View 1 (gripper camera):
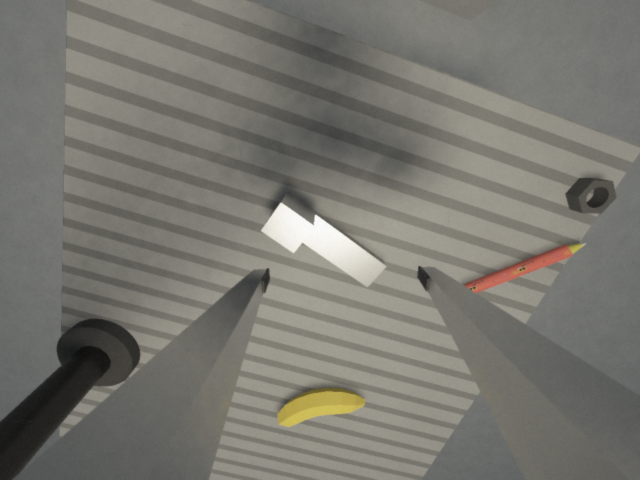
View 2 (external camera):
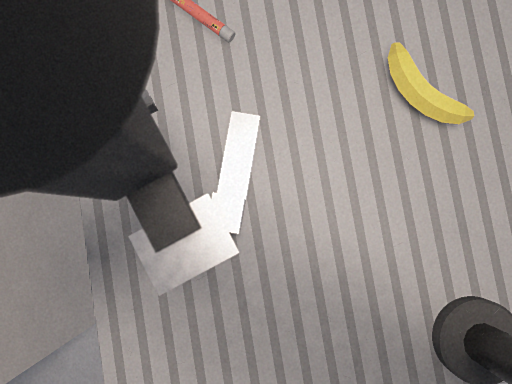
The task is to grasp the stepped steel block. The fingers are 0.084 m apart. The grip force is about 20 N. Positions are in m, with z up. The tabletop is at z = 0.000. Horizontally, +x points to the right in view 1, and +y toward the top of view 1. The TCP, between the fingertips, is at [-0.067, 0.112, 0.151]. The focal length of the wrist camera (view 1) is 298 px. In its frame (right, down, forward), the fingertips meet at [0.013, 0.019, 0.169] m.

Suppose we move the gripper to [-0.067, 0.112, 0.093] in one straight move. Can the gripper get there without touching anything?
Yes

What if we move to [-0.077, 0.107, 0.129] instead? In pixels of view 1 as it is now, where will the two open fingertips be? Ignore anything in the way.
[260, 265] and [390, 263]

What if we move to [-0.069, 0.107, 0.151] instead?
[265, 280] and [411, 278]
